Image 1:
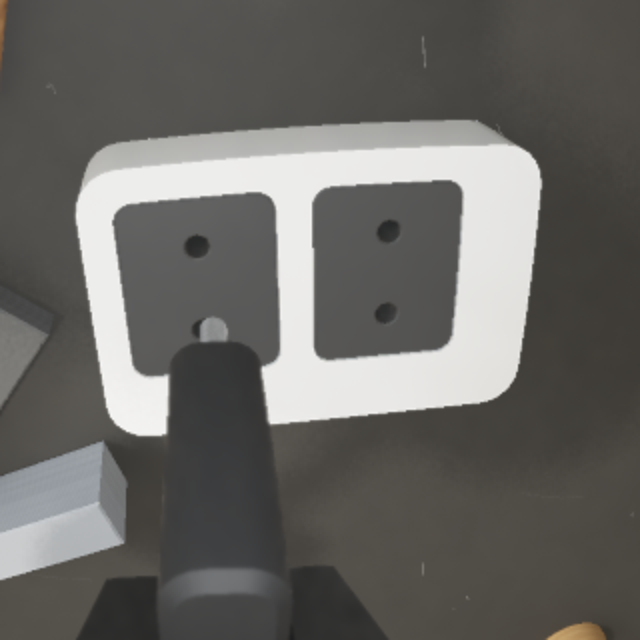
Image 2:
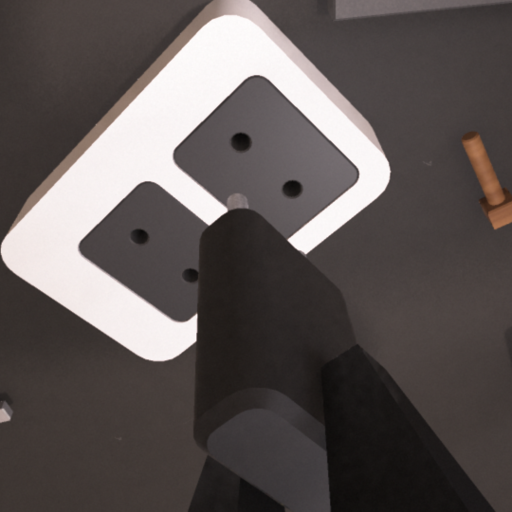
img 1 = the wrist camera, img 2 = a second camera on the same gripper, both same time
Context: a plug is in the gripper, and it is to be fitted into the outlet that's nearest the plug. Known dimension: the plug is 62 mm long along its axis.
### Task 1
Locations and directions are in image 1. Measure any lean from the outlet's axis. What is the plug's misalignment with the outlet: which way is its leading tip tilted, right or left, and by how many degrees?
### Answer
Right, 3 degrees
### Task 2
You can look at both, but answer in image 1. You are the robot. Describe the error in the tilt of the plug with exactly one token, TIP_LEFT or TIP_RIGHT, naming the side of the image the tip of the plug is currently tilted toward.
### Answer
TIP_RIGHT
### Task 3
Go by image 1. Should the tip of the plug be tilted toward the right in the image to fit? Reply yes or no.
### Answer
no
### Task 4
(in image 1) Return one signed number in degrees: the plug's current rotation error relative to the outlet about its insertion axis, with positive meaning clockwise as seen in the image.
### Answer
3
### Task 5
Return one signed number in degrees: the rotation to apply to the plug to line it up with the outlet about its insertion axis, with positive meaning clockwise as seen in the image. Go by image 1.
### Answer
-3
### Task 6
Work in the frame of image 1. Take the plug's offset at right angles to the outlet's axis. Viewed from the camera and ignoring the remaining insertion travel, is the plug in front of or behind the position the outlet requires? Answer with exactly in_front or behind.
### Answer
behind
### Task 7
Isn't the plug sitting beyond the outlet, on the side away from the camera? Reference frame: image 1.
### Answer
Yes
